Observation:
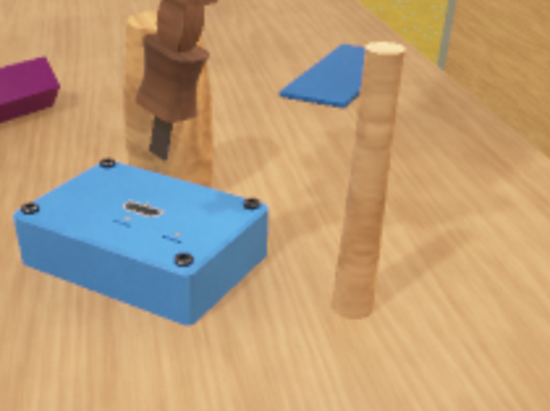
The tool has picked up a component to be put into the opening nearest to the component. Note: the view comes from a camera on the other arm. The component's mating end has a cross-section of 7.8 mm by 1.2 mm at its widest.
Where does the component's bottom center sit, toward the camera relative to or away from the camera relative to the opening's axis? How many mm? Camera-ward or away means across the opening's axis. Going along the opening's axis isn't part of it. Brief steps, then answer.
Bottom at (157, 155), opening at (171, 239)
Gap along the axis ≈ 28.0 mm
Pushed straight in, it lands at (162, 231)
Its miss has a component of 8.3 px away from the camera
Scale that way ≈ 1.48 px/mm
Offset = 8.3 / 1.48 = 5.6 mm
Answer: away, 5.6 mm
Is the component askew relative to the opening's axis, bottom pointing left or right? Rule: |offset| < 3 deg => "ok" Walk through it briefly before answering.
Bottom at (157, 155)
30 mm back along its center line: (172, 66)
If it were straight, that would be at (151, 61)
The difference has a component of 20.5 px right
At about 3.38 px/mm, that's 20.5 / 3.38 = 6.1 mm
Its tail end leans asin(6.1 / 30) = 12° that way, so its bottom points left
Answer: left
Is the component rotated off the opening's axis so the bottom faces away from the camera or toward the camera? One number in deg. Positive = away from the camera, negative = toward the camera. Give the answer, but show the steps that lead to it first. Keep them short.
If it were straight, the component would be seen about 66° from end-on
It's seen about 61° from end-on
Its tail end leans 66 - 61 = 5° toward the camera, so its bottom points away from the camera
Answer: 5
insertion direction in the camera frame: [0.00, 0.79, 0.61]
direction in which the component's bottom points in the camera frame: [-0.21, 0.72, 0.66]
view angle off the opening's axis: 59 deg
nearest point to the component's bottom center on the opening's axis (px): (167, 162)
